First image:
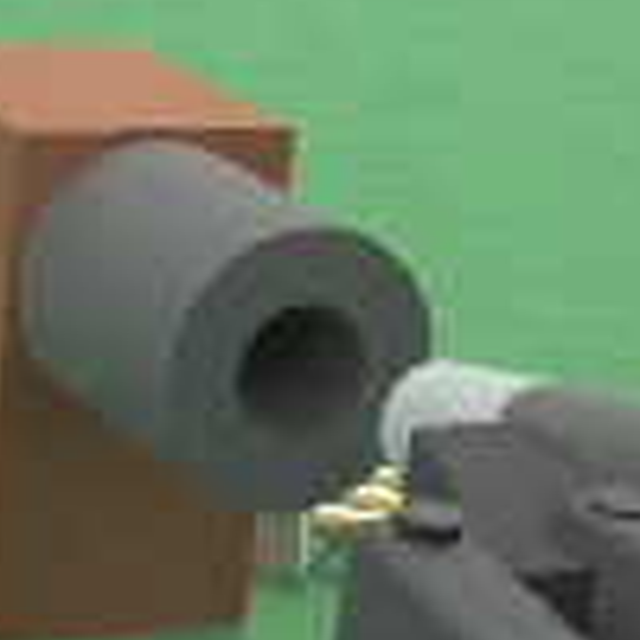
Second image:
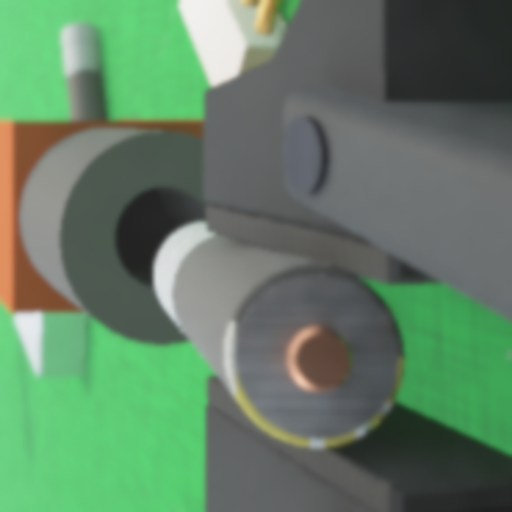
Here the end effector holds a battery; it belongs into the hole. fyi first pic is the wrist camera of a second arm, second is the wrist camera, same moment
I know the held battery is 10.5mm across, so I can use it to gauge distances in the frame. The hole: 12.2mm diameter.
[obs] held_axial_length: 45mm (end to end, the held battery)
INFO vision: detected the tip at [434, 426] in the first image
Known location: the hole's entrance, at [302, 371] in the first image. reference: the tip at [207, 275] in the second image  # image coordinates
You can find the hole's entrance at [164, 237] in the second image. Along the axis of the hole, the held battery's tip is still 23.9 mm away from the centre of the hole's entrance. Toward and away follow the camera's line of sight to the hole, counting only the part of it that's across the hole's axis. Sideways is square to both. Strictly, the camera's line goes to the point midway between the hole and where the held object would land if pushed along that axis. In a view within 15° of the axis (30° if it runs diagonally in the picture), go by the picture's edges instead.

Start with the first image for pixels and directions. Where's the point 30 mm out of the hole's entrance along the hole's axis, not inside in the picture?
[481, 481]

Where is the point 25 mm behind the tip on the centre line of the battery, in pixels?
[616, 466]

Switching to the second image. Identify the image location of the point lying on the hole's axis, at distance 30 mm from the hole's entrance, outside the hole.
[256, 272]

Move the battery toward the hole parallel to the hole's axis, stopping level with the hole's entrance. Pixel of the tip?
[142, 247]

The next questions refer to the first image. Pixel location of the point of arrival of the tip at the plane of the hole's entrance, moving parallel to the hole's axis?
[293, 342]

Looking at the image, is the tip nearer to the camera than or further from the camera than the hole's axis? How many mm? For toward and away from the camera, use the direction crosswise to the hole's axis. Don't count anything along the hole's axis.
Nearer, 2.3 mm

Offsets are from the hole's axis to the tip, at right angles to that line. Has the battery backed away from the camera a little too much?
No

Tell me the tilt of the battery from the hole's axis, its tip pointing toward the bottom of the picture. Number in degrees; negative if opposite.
10
